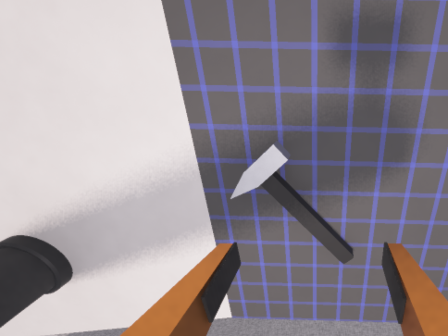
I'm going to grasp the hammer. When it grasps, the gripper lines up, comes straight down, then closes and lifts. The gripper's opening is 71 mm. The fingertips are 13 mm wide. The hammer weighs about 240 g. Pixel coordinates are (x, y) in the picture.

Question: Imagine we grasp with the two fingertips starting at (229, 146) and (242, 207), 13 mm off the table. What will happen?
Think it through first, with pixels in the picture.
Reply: Way in: clear.
The fingers overlap it by 8 mm from their tips.
Width at the pads: 19 mm
Once gripped, the pads press on it about 15° from head-on.
Weight: about 240 g
Center of mass: (267, 175), 36 mm horizontally from the middle of where it's gripped
The pads can hold that.
Answer: It's held firmly, and lifts cleanly.
